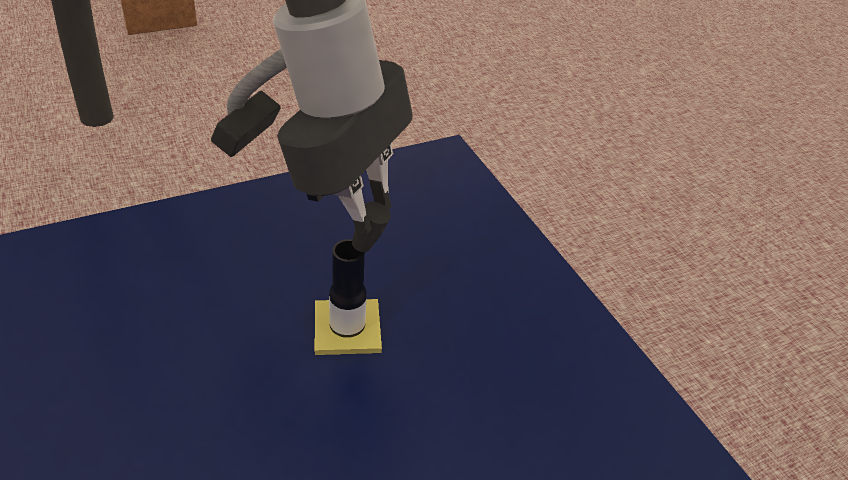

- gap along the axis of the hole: 4 mm
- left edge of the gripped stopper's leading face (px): [351, 242]
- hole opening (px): [348, 250]
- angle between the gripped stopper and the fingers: 32°
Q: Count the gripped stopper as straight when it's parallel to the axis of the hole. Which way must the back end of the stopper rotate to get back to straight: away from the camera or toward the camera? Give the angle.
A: Away from the camera, 6°
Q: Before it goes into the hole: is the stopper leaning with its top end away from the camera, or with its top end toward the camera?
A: toward
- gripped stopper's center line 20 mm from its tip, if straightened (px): [362, 227]
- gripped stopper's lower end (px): [361, 244]
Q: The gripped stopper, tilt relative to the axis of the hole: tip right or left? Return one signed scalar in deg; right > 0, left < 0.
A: -16
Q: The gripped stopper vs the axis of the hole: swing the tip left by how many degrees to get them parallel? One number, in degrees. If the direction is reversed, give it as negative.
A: -16
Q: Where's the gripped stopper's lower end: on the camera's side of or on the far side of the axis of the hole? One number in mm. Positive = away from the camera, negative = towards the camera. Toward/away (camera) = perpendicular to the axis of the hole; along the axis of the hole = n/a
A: 4
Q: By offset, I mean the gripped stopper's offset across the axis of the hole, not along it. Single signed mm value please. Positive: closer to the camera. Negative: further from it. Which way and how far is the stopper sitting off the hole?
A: -4
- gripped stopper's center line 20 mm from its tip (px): [368, 229]
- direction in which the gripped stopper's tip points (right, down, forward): [-0.36, 0.63, 0.69]
